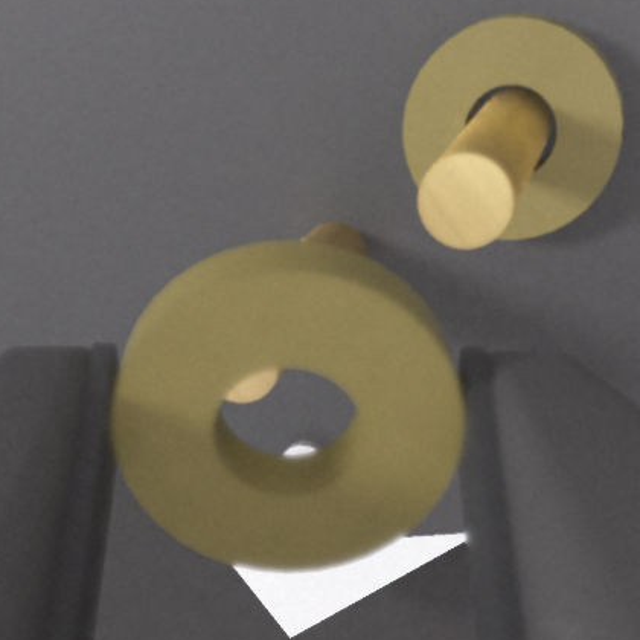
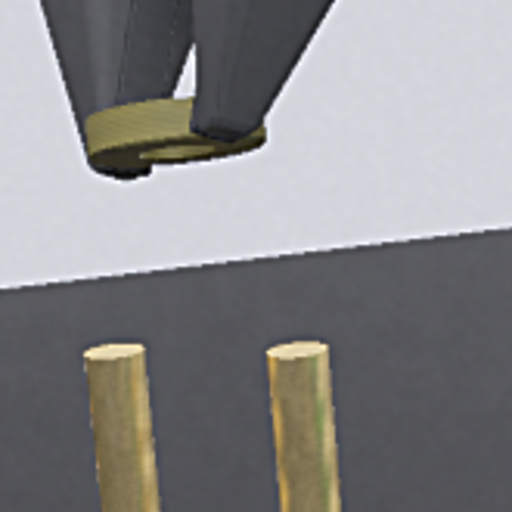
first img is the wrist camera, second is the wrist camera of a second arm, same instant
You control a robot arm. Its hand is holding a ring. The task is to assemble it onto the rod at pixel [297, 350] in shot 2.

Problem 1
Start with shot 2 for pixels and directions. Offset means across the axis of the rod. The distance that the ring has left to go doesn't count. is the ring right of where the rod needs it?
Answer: no
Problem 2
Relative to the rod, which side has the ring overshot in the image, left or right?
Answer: Left
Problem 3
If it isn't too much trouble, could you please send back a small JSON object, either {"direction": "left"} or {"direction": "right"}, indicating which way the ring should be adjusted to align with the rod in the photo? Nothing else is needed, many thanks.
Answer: {"direction": "right"}
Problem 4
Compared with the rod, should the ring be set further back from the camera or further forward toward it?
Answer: Further forward
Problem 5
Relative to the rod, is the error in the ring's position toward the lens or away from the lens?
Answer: Away from the lens
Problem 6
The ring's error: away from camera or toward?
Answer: Away from the camera.
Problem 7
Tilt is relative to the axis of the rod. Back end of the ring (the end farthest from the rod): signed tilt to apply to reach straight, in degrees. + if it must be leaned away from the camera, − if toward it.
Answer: -17°
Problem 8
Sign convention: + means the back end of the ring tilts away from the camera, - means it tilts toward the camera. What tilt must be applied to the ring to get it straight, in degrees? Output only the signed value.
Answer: -17
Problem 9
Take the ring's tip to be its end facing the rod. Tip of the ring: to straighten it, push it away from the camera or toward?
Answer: Away
